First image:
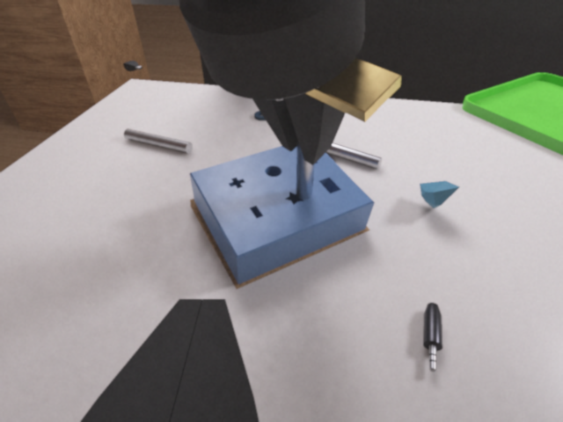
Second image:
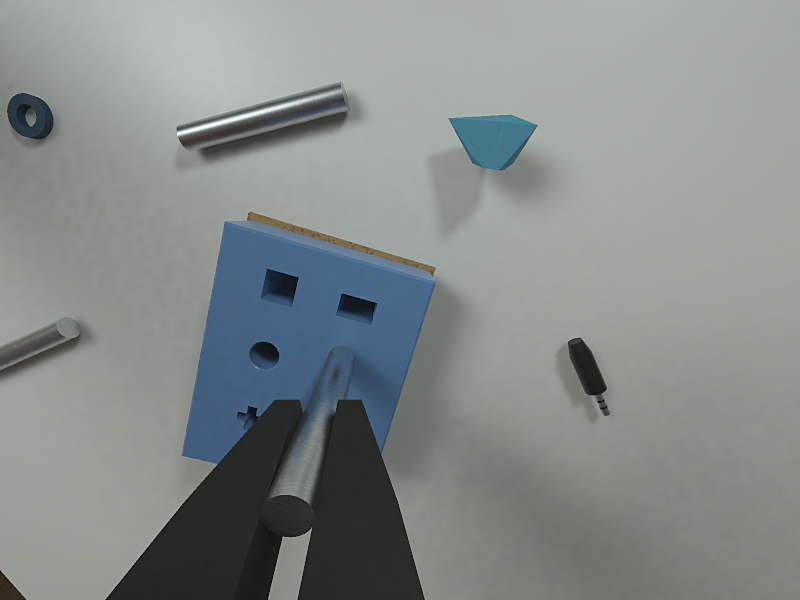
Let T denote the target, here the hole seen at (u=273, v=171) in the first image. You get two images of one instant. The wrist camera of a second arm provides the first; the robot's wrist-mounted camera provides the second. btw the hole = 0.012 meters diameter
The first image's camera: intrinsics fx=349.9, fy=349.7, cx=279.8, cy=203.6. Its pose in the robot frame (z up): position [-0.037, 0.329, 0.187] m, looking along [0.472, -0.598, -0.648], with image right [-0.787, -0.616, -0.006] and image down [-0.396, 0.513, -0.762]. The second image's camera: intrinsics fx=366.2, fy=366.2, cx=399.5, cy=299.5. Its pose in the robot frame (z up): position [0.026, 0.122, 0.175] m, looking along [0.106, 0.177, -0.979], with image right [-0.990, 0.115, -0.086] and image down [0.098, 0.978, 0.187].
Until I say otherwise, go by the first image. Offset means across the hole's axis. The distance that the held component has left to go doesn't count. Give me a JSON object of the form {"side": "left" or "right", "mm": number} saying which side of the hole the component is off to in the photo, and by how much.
{"side": "right", "mm": 23.6}
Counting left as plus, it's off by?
-23.6 mm
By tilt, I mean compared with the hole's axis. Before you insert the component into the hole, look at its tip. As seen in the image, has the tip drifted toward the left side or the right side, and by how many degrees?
The right side, 4 degrees
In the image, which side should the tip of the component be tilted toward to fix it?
Left
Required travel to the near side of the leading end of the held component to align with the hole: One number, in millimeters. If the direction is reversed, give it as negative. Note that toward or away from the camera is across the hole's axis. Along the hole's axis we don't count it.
-21.5
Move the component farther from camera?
Yes
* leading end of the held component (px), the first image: (304, 193)
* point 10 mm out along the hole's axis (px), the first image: (273, 160)
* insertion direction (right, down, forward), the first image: [-0.05, 0.69, 0.72]
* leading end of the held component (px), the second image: (342, 358)
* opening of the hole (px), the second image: (264, 356)
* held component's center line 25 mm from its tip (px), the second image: (331, 390)
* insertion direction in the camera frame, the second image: [-0.02, -0.22, 0.98]
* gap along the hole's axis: 0.6 mm
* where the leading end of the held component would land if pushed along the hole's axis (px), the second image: (342, 357)
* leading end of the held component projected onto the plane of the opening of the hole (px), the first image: (304, 194)
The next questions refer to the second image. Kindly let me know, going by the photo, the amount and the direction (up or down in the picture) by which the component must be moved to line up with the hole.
Up, 1.0 mm
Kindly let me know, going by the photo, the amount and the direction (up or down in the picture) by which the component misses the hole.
Down, 1.0 mm
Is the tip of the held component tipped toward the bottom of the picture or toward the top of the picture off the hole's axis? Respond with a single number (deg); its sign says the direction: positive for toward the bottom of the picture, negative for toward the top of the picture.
-4
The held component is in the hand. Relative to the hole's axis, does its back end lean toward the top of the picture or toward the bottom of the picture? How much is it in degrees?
4° down
